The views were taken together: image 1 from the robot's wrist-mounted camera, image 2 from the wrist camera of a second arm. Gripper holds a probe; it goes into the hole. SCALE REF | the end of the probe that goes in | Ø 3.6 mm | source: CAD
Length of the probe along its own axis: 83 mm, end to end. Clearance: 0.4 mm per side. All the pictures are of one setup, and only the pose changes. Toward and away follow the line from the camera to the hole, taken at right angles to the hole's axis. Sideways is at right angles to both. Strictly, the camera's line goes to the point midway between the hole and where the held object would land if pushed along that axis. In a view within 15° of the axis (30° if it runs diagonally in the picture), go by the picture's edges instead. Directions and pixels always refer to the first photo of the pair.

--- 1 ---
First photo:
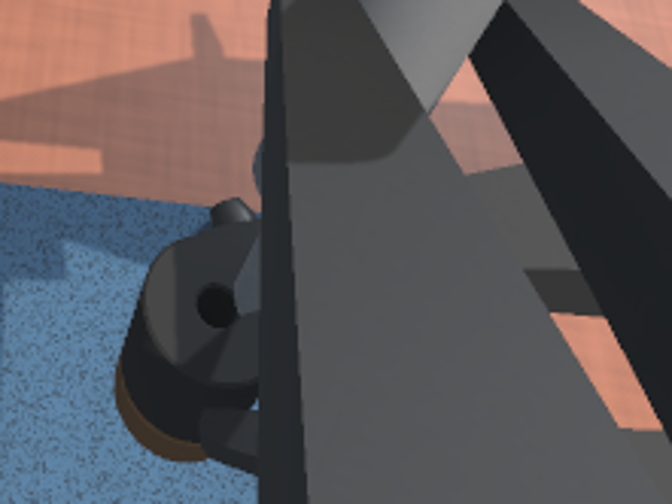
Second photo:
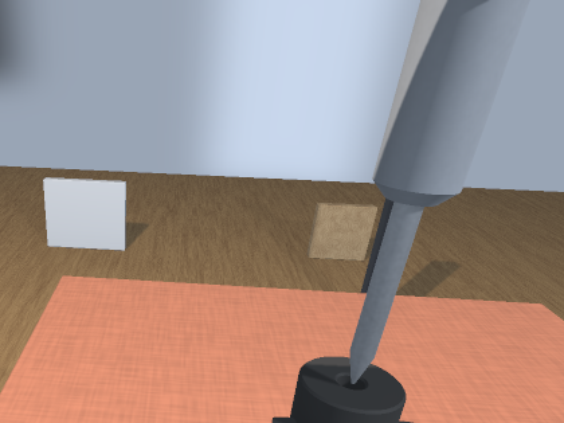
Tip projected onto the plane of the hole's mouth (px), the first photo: (238, 315)
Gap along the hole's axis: 1.0 mm

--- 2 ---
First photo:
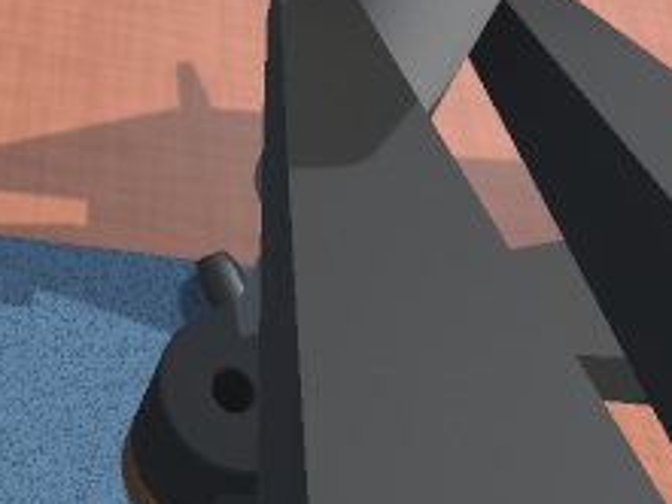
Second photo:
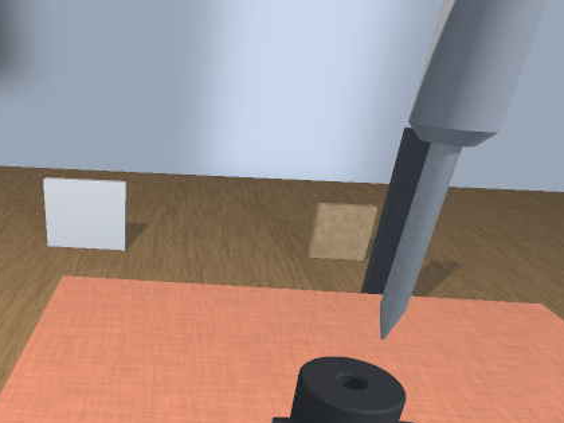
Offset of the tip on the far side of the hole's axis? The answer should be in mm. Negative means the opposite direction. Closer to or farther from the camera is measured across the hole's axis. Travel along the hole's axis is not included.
2.5
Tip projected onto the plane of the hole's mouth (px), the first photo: (228, 360)
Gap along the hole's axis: 7.8 mm

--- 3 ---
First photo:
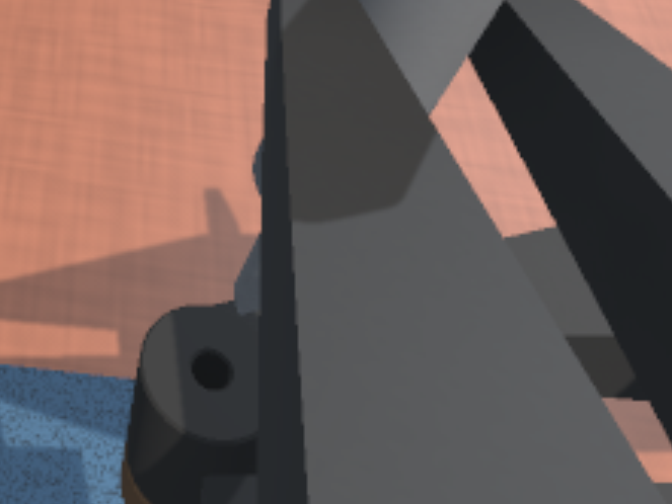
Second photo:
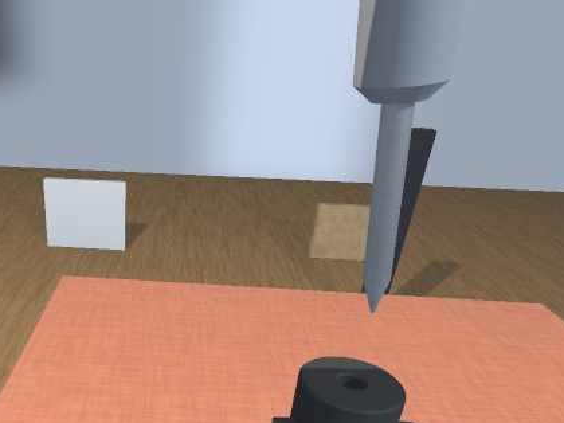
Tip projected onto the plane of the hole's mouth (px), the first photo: (224, 373)
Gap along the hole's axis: 13.1 mm

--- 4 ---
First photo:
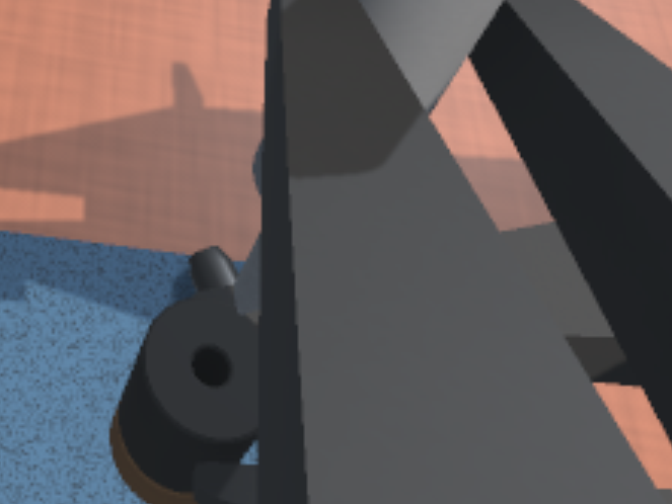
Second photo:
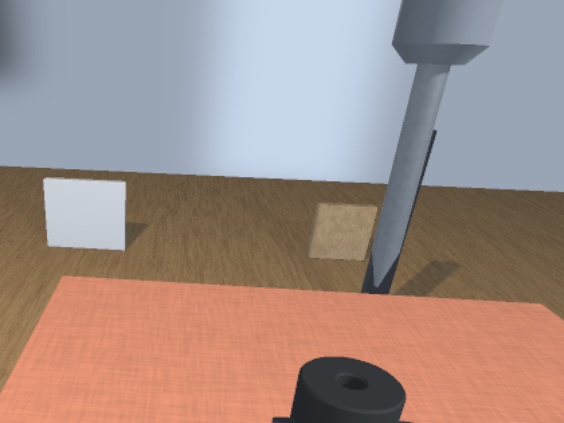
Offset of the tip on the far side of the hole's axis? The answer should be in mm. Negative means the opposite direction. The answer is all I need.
0.0
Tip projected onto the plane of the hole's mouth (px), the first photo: (211, 366)
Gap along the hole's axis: 16.6 mm

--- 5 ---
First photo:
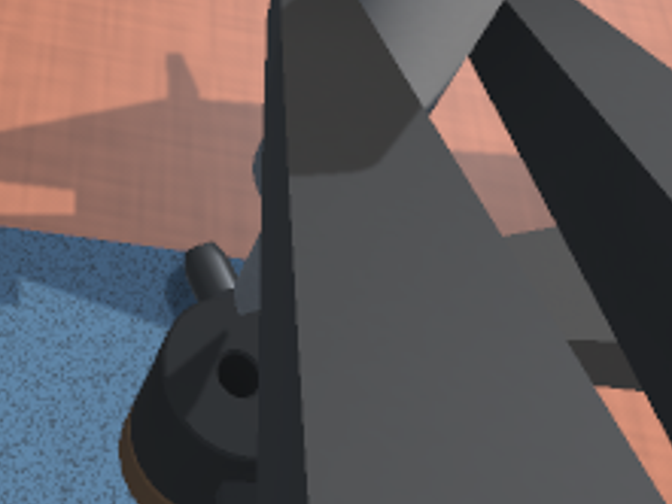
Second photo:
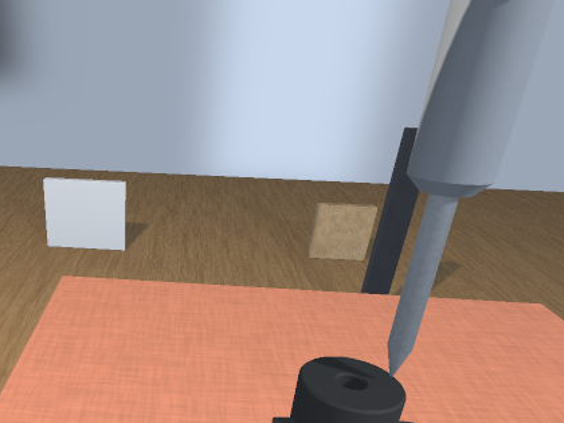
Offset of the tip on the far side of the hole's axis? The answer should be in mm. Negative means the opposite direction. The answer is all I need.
5.1
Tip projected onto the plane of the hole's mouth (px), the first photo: (237, 317)
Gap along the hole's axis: 1.5 mm

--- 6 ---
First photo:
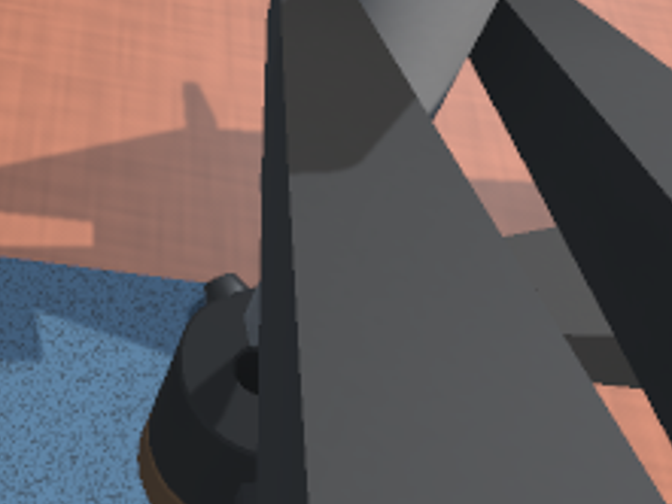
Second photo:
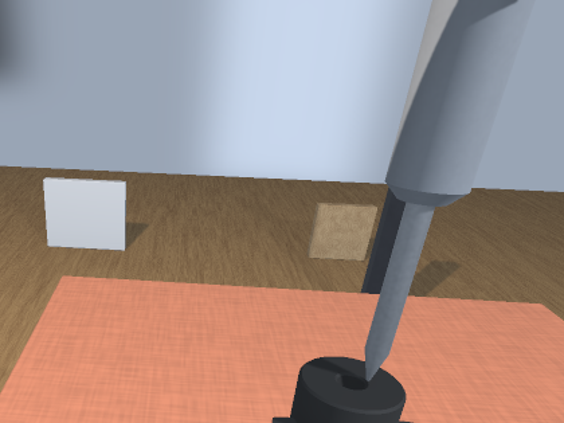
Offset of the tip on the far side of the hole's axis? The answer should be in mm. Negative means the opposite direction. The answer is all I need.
2.2
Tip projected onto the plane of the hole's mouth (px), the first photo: (252, 344)
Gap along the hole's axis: 0.2 mm
